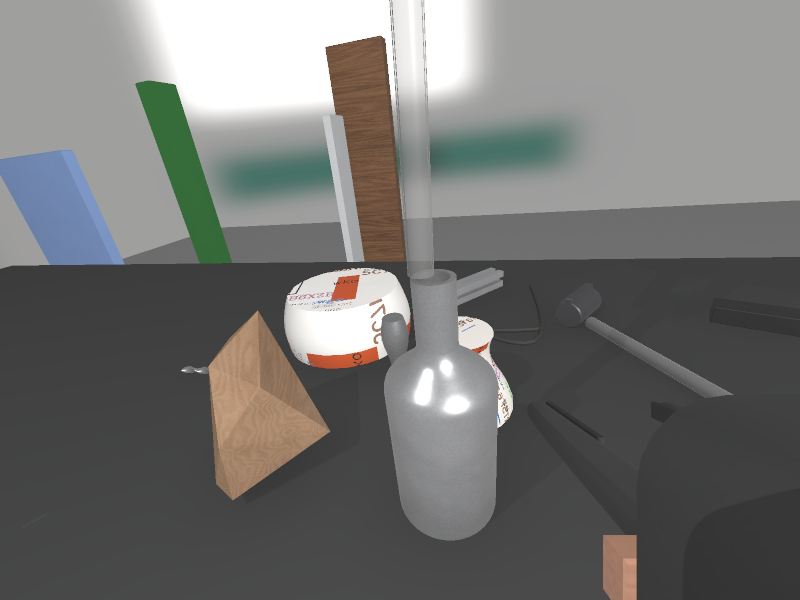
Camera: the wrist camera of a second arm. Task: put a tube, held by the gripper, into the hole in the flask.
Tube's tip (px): x=420, y=274
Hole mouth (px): x=433, y=276
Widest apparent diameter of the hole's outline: 35 px
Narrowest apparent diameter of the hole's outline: 13 px
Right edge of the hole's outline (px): x=450, y=275
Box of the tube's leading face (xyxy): [407, 270, 434, 278]
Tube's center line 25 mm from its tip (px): x=417, y=211
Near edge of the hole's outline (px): x=433, y=283
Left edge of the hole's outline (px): x=415, y=278
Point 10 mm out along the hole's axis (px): x=431, y=252
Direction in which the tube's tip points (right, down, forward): [0.07, 0.92, 0.38]
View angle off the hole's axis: 69°
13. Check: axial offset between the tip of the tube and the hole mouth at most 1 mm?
Yes
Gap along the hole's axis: 0 mm
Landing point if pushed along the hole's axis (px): x=421, y=275
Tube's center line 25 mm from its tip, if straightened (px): x=415, y=211
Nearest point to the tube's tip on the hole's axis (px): x=432, y=275
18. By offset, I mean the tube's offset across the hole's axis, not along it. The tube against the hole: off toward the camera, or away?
away
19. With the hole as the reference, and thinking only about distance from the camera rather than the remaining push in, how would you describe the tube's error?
Further from the camera than the target
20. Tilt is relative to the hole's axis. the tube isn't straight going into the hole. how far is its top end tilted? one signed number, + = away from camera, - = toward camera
+2°
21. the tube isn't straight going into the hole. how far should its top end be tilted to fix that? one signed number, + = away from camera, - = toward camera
-2°
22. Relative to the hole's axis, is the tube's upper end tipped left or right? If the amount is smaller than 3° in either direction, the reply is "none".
none
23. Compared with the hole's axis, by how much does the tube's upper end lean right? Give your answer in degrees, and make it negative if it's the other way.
1
